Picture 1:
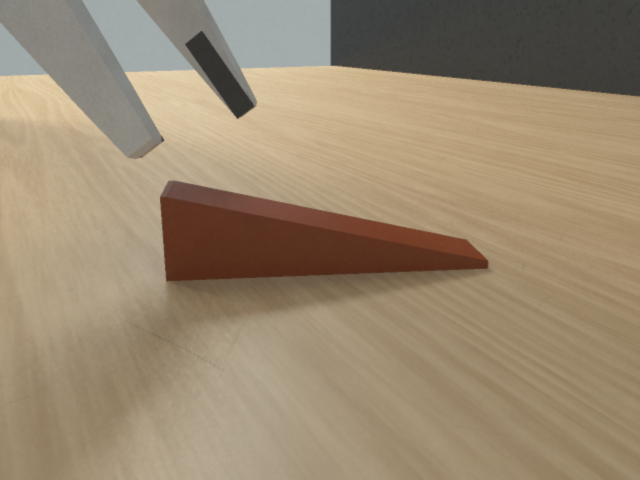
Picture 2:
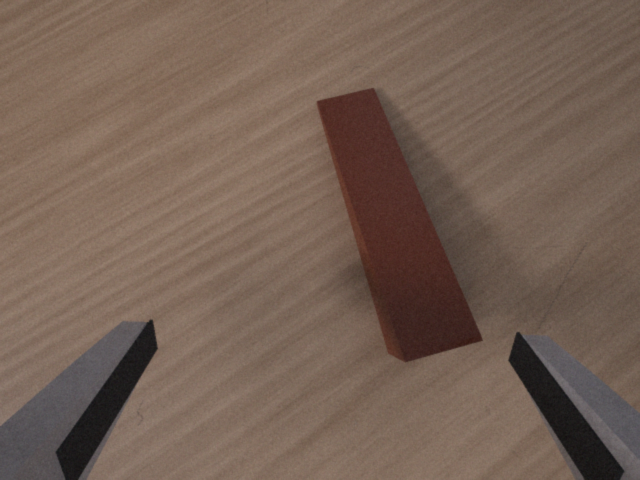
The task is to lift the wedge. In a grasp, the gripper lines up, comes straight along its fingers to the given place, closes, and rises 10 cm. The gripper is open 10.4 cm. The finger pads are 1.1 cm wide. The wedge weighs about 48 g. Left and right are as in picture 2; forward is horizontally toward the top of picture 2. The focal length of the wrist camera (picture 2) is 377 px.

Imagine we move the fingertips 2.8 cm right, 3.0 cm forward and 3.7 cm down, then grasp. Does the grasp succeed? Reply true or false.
true

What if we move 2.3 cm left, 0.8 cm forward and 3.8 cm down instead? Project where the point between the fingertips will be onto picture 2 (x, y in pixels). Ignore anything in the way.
[271, 311]

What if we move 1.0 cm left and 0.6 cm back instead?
[300, 360]

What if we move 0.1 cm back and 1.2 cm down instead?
[332, 339]

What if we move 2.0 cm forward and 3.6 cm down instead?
[329, 281]

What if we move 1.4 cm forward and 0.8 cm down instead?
[332, 294]

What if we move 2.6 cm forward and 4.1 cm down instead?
[329, 267]

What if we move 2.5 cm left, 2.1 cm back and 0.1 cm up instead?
[245, 416]
